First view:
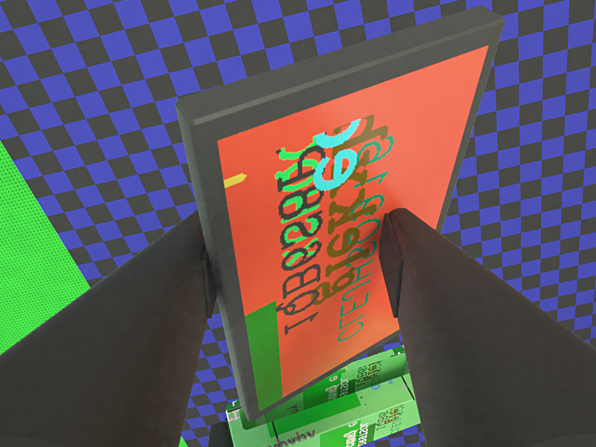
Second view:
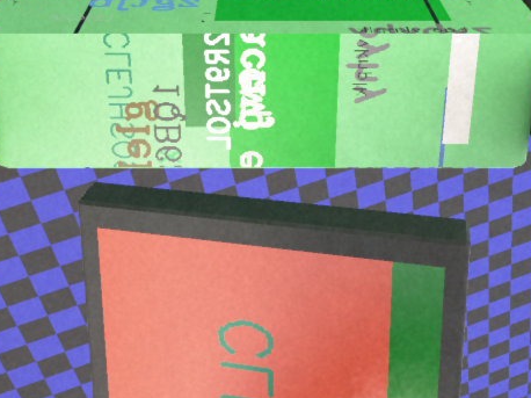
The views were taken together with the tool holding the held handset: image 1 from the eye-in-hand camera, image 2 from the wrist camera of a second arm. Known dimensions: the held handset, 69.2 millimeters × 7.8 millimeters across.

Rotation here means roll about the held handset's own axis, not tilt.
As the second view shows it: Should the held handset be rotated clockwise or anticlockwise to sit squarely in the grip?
anticlockwise

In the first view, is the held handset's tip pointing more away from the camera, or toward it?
away

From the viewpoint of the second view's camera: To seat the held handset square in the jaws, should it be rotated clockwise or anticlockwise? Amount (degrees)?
anticlockwise, 31 degrees

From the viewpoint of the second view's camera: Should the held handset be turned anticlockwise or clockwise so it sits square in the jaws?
anticlockwise
